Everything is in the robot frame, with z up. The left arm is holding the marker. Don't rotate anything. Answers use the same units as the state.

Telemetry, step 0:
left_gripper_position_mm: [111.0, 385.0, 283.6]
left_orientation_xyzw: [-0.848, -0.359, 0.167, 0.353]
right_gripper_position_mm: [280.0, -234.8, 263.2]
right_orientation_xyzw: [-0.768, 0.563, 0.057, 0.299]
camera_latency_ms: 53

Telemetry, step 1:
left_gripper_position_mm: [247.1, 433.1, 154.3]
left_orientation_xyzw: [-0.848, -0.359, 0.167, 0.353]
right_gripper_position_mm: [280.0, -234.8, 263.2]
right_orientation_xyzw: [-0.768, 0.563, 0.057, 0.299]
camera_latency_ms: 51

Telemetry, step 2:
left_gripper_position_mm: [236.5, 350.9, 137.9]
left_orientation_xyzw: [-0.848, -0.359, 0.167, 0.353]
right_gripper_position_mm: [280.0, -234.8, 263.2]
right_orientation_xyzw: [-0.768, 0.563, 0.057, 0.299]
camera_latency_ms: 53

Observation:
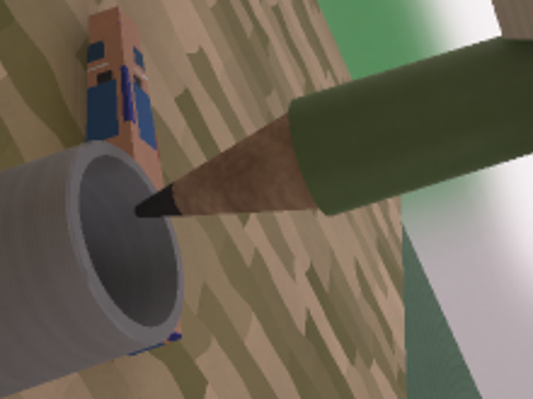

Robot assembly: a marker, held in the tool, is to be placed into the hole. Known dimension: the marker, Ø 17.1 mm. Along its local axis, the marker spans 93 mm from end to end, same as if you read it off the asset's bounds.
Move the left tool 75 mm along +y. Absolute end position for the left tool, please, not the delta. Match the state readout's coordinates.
[236.5, 425.9, 137.9]
